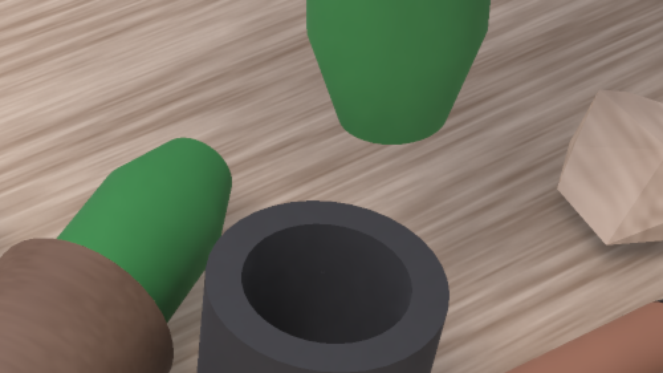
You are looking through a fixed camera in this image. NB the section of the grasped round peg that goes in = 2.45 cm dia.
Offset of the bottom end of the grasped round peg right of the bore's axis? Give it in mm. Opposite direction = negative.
4.8

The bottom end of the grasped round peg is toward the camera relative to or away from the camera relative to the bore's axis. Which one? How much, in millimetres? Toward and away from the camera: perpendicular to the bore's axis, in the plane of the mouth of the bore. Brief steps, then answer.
Tip at (392, 113), bore at (326, 281)
Gap along the axis ≈ 18.1 mm
Pushed straight in, it lands at (373, 206)
Its miss has a component of 81.4 px away from the camera
Scale that way ≈ 4.5 px/mm
Offset = 81.4 / 4.5 = 18.1 mm
Answer: away, 18.1 mm

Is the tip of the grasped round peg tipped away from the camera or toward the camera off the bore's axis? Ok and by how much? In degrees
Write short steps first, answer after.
If it were straight, the grasped round peg would be seen about 53° from end-on
It's seen about 56° from end-on
Its top leans 56 - 53 = 3° away from the camera, so its tip points toward the camera
Answer: toward, 3 degrees

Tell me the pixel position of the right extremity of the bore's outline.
(411, 296)

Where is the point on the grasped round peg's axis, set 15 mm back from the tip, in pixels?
(396, 22)

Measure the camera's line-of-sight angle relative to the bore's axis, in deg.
46 degrees

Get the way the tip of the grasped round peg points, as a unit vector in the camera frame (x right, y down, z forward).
[0.13, 0.72, 0.68]
